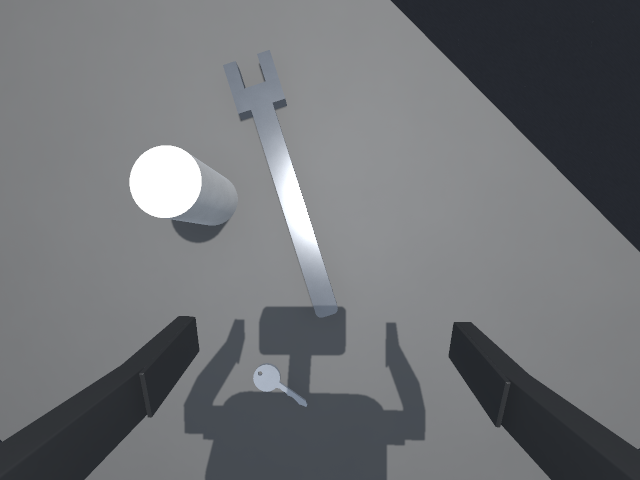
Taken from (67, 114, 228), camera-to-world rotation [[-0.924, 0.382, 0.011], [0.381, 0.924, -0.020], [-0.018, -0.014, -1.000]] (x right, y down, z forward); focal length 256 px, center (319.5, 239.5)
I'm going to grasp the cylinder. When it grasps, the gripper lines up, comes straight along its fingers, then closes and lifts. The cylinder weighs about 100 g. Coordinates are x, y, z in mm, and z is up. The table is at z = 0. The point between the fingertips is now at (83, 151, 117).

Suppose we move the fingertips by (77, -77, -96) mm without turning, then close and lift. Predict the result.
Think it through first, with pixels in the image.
Open fingertips: (134, 240) and (266, 242)
Their height above the table: 21 mm
Way in: clear.
Between the pads: nothing. They close 7 mm to the side of it.
Answer: The fingers miss it, and close on air.
